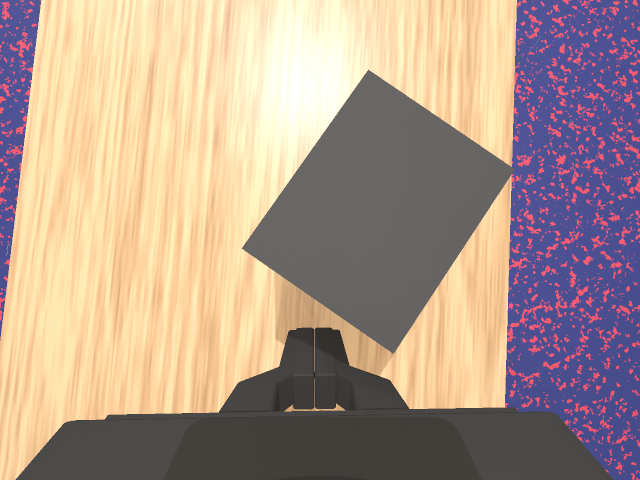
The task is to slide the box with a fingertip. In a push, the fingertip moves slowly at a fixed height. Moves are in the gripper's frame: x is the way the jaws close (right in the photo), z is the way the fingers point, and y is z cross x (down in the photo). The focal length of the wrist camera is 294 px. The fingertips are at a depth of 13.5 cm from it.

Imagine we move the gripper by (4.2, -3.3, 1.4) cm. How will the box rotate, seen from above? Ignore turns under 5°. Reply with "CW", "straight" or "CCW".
CCW

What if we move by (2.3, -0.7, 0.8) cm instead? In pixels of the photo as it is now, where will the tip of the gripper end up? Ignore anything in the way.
(362, 319)

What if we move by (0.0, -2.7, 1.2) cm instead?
(313, 277)

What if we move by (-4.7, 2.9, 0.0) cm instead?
(218, 393)

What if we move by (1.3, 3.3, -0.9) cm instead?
(343, 412)
